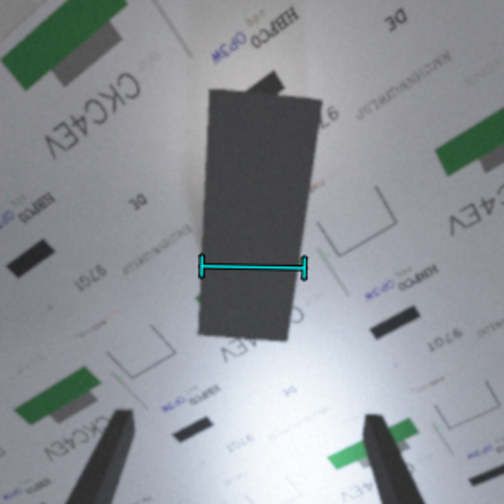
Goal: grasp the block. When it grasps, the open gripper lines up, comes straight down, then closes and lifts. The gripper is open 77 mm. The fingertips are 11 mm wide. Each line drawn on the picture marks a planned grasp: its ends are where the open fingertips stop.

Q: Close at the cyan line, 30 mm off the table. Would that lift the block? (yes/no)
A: yes
